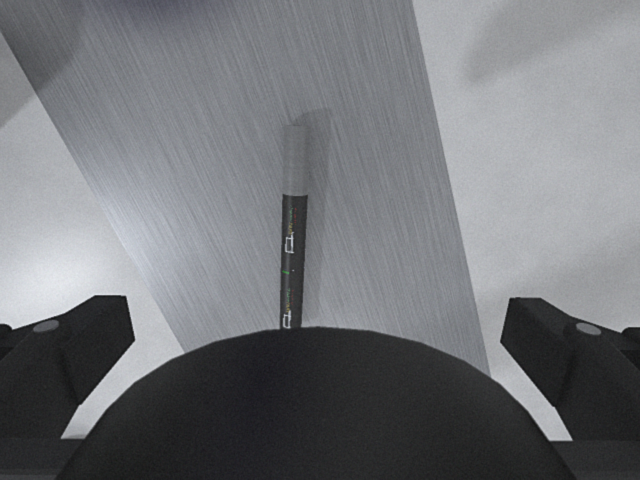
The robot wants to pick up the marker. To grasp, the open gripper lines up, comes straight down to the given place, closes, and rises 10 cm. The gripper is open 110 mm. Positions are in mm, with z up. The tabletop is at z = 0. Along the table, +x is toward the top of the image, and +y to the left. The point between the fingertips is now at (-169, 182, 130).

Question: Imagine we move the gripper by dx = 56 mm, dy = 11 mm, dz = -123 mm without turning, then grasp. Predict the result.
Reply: It's held firmly, and lifts cleanly.

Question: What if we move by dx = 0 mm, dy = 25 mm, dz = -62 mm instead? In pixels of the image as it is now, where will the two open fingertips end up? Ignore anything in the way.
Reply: (147, 244) and (382, 246)

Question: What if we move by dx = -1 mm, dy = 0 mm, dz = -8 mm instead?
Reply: (145, 306) and (490, 308)

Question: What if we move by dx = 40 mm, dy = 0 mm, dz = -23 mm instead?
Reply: (145, 169) and (490, 171)

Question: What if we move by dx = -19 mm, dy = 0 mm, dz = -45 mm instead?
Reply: (193, 297) and (442, 299)
